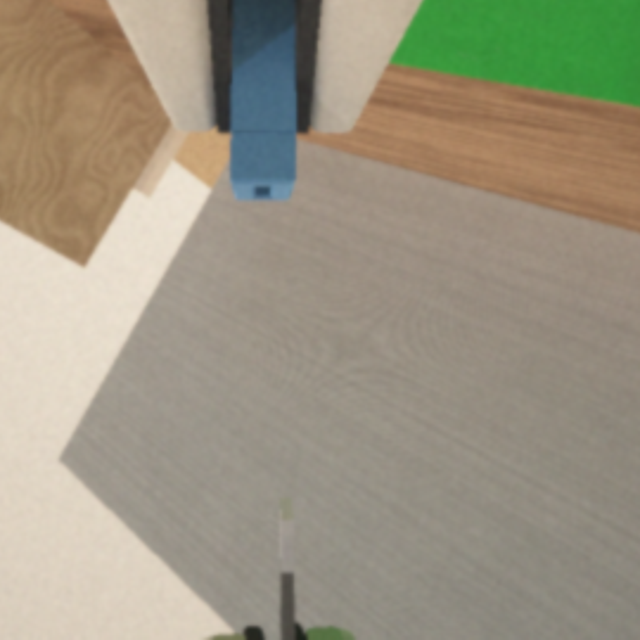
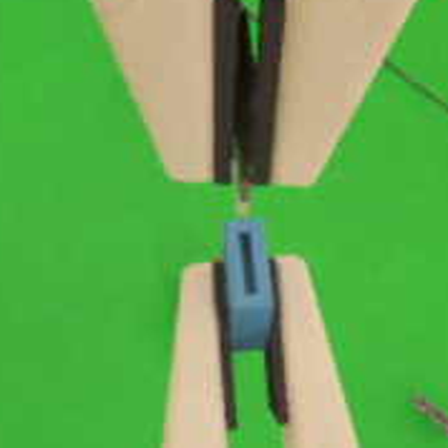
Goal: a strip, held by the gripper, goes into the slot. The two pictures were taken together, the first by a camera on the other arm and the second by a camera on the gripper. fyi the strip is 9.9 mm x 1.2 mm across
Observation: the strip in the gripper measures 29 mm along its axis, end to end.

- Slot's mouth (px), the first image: (262, 193)
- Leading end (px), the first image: (286, 508)
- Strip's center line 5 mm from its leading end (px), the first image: (286, 568)
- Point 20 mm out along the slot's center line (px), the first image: (260, 393)
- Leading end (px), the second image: (238, 179)
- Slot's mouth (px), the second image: (247, 261)
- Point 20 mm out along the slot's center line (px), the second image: (254, 206)
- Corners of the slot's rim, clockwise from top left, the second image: (239, 232), (249, 231), (256, 292), (246, 293)
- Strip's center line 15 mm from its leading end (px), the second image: (243, 121)
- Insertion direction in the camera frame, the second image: [-0.06, 0.53, 0.85]
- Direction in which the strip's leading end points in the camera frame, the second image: [-0.06, 0.48, 0.87]
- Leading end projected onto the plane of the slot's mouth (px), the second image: (232, 267)
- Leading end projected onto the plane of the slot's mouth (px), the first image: (286, 192)
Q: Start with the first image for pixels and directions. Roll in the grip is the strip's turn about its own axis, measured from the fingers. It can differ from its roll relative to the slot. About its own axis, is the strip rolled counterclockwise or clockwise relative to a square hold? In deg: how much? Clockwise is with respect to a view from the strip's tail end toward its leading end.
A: 9° counterclockwise
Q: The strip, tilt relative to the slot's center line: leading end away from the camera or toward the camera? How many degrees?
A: 3° away
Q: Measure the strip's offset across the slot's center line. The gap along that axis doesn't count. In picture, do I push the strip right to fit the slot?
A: No
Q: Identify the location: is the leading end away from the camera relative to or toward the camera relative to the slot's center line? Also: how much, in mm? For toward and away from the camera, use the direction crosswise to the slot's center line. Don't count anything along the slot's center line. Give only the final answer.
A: 1 mm toward
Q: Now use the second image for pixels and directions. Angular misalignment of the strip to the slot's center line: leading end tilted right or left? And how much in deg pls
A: 0°
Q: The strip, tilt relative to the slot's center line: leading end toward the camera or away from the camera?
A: Away
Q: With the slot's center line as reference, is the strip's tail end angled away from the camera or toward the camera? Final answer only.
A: Toward
